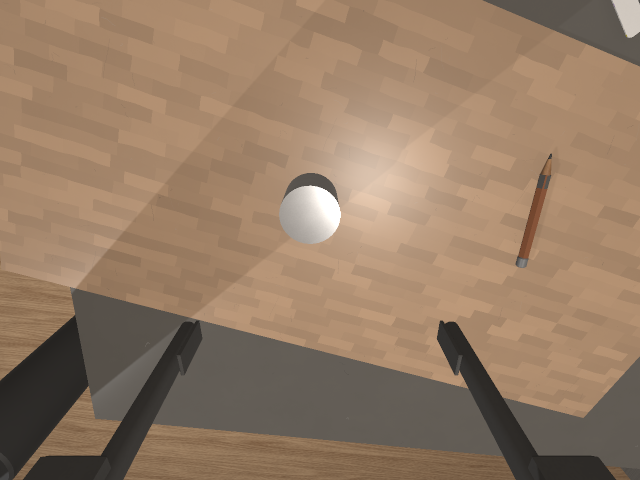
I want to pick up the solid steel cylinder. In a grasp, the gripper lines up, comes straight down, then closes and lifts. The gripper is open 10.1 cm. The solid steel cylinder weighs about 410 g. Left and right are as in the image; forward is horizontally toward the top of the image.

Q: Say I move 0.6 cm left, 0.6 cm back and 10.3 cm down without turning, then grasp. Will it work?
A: No.

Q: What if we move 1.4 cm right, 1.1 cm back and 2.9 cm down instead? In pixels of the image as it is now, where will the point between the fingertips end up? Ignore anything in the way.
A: (345, 311)

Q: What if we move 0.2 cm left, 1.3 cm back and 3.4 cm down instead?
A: (316, 309)

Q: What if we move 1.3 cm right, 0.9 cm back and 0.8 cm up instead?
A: (351, 359)

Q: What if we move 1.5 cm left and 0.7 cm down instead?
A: (286, 318)

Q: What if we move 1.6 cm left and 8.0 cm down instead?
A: (294, 250)

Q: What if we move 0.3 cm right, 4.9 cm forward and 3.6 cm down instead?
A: (326, 196)

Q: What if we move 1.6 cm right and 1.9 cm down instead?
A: (352, 304)

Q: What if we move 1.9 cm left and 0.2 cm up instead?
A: (273, 333)
